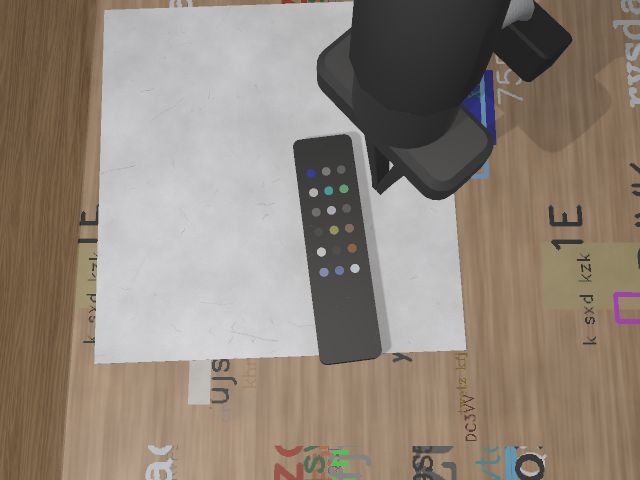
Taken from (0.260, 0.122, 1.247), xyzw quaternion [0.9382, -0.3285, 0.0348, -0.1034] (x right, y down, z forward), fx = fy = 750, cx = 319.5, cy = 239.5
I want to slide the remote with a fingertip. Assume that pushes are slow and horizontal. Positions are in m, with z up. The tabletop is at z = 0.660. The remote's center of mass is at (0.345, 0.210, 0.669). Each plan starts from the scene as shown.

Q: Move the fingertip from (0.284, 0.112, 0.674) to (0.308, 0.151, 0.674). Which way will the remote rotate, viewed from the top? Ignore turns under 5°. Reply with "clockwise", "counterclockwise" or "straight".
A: straight

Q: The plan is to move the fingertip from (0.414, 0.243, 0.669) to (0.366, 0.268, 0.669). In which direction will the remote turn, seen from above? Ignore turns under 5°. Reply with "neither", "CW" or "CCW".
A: CCW

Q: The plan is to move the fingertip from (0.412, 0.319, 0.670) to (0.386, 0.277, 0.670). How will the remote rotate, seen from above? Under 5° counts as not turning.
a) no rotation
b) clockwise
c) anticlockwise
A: a

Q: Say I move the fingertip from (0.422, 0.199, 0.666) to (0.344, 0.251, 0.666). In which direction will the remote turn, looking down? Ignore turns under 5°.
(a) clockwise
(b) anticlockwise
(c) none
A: b

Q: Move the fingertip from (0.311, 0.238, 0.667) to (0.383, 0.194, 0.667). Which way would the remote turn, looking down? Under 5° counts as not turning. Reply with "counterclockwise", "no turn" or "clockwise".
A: clockwise

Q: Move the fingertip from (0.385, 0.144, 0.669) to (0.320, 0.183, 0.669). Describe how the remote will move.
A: It slides, and turns clockwise by about 20° (seen from above).

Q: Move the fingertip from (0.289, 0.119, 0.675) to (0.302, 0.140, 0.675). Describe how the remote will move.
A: It slides along with almost no turn.

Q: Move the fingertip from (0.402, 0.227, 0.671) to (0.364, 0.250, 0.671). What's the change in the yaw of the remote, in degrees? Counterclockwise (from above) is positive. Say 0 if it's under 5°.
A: 19

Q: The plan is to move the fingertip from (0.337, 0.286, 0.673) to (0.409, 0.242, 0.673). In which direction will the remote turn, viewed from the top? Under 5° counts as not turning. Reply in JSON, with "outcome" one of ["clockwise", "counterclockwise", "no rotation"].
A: {"outcome": "clockwise"}

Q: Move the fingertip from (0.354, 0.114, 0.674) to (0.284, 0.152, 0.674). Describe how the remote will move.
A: It slides, and turns clockwise by about 25° (seen from above).

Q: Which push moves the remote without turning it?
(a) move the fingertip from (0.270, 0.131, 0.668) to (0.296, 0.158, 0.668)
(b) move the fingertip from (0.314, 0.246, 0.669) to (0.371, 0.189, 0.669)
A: (a)
